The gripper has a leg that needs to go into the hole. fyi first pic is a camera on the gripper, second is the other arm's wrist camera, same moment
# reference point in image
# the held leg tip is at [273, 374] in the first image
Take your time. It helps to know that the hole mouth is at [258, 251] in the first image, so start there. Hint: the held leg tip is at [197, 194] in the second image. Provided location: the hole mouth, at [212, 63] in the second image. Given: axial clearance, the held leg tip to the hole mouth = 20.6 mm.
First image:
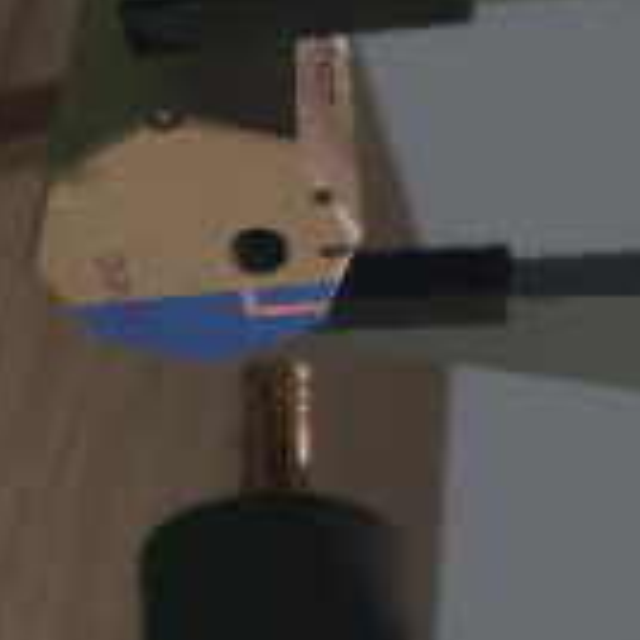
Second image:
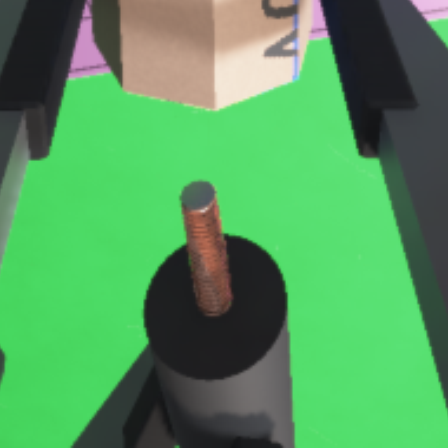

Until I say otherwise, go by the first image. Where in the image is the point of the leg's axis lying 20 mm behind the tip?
[276, 566]
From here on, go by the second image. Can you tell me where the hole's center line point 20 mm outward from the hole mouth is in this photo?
[214, 178]
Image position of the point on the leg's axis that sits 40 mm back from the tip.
[231, 401]
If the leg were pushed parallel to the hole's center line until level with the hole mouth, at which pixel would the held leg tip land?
[195, 73]
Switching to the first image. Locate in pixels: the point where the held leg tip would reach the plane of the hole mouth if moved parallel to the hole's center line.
[273, 229]
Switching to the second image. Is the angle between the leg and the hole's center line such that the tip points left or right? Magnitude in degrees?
Left, 6.9 degrees
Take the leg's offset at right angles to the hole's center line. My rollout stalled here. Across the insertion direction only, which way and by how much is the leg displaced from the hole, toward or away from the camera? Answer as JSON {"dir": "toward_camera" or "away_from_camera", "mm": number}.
{"dir": "toward_camera", "mm": 2.2}
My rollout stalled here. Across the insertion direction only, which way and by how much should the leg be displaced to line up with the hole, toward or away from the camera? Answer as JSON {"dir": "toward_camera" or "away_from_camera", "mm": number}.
{"dir": "away_from_camera", "mm": 2.2}
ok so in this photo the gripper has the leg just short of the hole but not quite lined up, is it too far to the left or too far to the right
too far to the left
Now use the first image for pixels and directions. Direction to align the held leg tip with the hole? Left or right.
Left
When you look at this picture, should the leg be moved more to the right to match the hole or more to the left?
left
